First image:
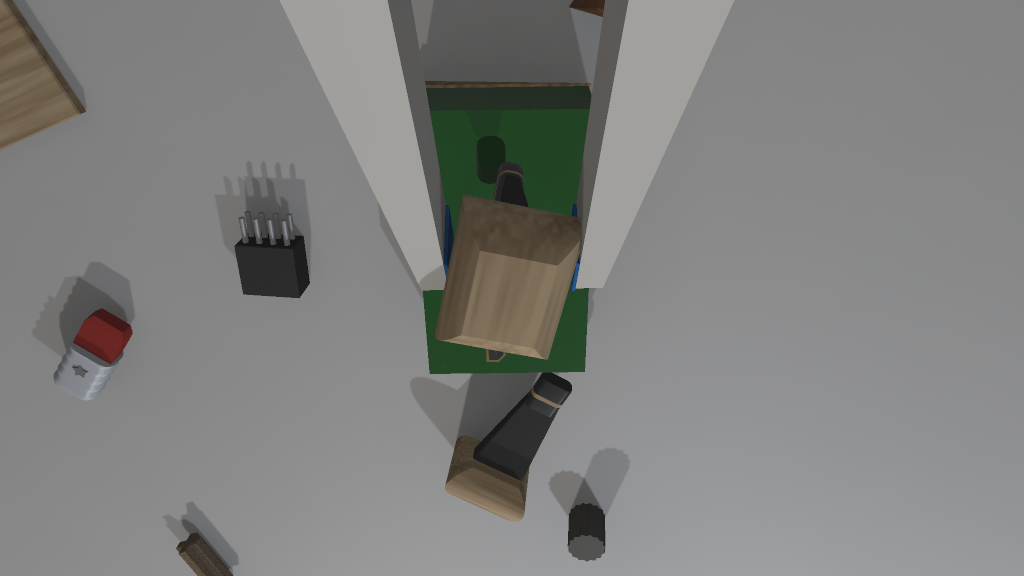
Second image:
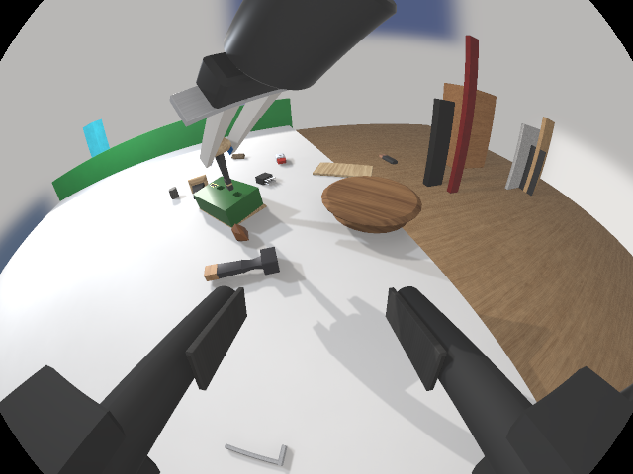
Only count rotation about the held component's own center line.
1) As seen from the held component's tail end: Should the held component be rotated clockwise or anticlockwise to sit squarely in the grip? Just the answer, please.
Anticlockwise
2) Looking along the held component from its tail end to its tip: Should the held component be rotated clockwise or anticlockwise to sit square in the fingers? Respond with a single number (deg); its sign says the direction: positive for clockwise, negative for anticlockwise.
-13.1
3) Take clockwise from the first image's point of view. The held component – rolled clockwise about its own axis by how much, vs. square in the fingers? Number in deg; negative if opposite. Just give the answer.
13.1
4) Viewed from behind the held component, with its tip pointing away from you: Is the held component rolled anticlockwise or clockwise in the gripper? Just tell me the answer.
Clockwise
